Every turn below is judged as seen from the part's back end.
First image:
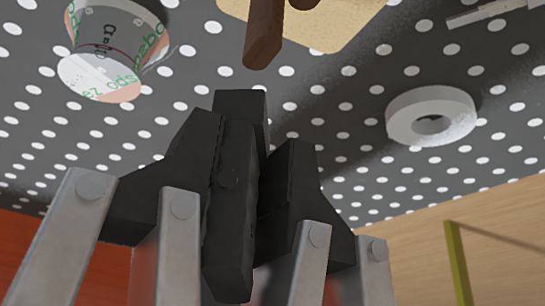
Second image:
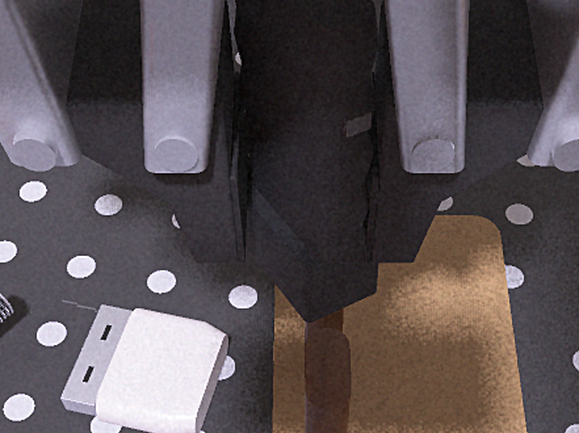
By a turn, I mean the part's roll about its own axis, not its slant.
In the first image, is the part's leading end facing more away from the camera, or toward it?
away

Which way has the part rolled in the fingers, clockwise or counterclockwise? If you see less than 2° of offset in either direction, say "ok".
counterclockwise

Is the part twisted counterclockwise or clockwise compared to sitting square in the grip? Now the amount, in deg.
31° counterclockwise
